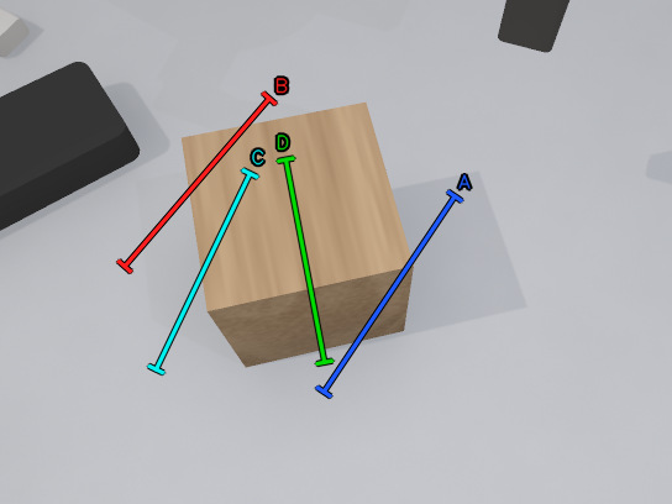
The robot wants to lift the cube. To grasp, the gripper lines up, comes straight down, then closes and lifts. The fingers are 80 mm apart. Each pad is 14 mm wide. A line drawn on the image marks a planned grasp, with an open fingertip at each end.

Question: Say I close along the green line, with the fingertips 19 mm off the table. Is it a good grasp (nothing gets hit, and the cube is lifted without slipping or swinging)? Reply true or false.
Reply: true
